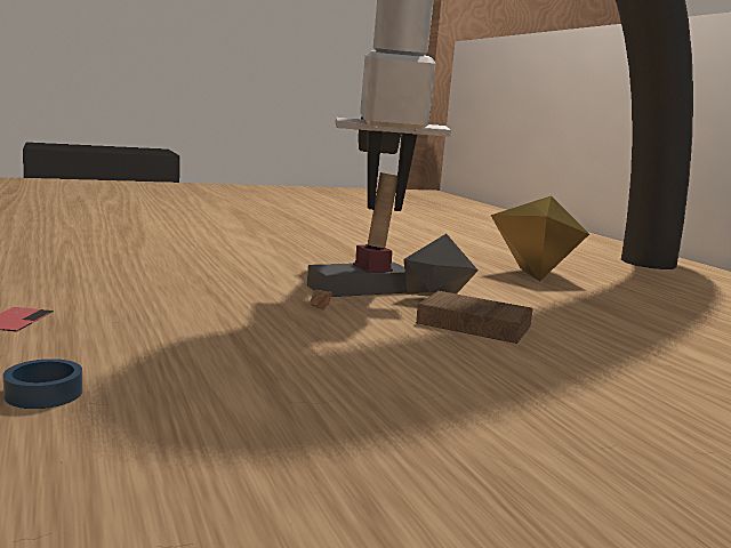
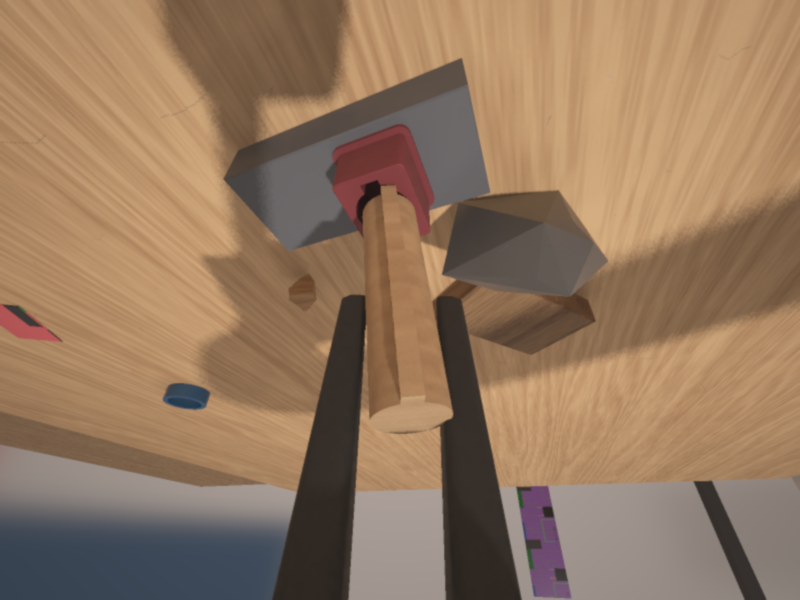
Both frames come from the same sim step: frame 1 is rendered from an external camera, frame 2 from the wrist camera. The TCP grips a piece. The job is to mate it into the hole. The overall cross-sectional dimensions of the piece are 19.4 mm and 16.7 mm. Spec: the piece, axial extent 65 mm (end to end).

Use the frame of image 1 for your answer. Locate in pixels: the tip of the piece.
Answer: (376, 245)

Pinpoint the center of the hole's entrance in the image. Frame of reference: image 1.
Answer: (374, 247)

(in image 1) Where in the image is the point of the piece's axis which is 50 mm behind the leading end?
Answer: (386, 190)

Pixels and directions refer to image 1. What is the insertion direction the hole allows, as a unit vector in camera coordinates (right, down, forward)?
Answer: [-0.08, 0.97, 0.23]

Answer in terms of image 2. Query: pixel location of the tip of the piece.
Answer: (389, 216)

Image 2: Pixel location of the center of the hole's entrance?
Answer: (384, 212)

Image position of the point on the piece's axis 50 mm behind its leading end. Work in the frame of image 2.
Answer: (404, 353)

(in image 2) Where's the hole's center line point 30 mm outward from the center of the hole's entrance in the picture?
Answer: (379, 285)

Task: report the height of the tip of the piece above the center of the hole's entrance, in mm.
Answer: 2.0 mm

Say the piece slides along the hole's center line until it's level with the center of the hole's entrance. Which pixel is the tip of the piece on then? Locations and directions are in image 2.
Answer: (389, 212)

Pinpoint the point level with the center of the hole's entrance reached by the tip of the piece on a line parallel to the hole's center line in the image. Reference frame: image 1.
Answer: (376, 247)

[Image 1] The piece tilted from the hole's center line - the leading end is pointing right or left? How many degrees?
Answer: Left, 5°

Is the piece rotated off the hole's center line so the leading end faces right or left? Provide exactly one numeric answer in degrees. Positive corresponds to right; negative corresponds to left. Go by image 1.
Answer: -5

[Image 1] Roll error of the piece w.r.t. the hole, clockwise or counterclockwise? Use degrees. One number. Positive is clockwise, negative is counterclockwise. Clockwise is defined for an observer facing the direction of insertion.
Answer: 21

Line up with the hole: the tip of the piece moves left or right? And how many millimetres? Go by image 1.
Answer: Left, 1.6 mm

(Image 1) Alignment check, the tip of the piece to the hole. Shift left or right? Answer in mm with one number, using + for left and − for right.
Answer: 1.6

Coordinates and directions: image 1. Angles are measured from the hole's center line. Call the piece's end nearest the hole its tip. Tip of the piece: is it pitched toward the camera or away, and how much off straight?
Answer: Toward, 4°

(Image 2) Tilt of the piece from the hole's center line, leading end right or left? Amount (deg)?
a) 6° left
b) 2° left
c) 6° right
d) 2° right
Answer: a

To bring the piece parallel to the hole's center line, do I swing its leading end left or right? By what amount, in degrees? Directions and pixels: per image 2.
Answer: Right, 6°
